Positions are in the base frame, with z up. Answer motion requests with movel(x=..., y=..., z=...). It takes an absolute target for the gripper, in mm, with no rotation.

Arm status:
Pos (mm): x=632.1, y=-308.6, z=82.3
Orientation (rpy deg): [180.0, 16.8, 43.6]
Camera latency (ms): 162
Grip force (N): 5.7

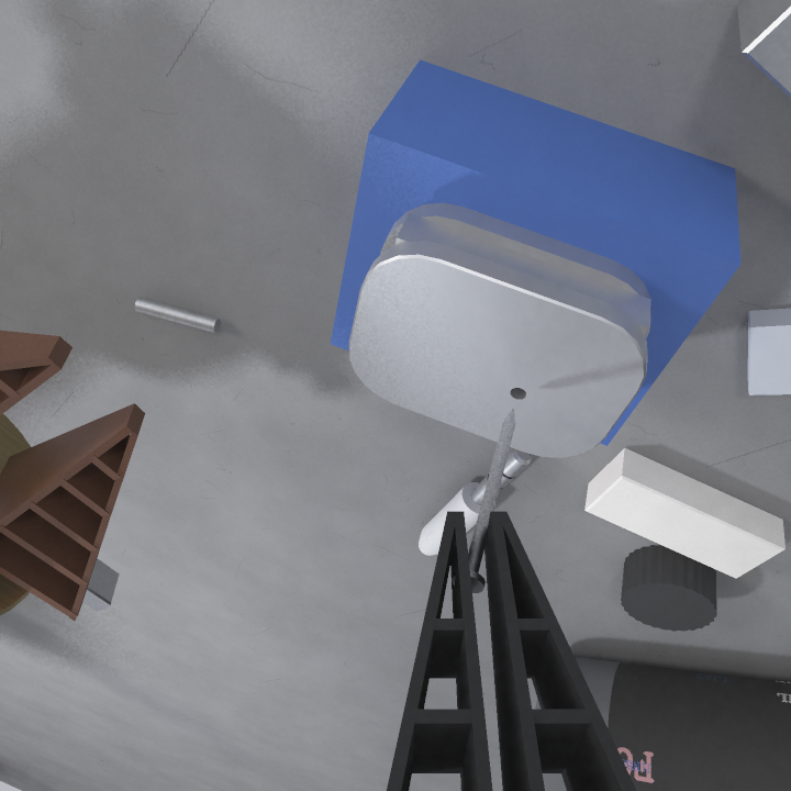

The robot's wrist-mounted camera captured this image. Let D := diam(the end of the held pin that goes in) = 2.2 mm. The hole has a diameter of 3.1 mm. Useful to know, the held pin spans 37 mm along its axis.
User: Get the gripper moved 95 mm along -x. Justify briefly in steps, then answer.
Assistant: Now at x=632.1, y=-308.6, z=82.3
Move by x=-95.0, y=0.0, z=0.0
x: 632.1 - 95.0 = 537.1
y: -308.6 + 0.0 = -308.6
z: 82.3 + 0.0 = 82.3
Final answer: movel(x=537.1, y=-308.6, z=82.3)
